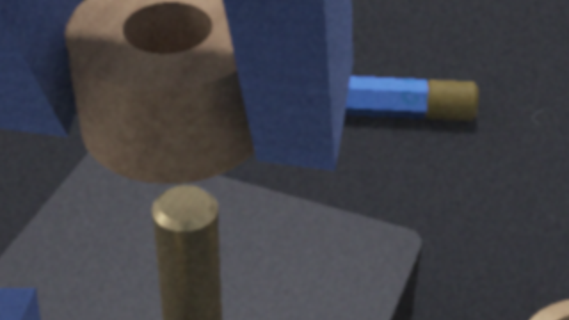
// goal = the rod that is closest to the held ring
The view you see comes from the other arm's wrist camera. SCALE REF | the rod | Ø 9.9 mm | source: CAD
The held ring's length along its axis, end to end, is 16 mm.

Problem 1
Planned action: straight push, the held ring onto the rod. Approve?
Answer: Yes. It's lined up and straight, so slide it straight on.
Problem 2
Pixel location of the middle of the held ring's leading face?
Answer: (176, 120)
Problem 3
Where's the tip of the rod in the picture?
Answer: (184, 202)
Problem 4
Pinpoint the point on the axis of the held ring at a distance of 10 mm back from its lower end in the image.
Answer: (171, 63)
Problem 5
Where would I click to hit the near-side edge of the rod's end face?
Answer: (186, 220)
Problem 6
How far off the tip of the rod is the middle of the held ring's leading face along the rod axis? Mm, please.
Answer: 16.0 mm
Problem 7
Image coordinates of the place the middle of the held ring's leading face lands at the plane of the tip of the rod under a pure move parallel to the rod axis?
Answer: (182, 203)
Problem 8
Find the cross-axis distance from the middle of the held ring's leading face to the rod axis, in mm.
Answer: 0.4
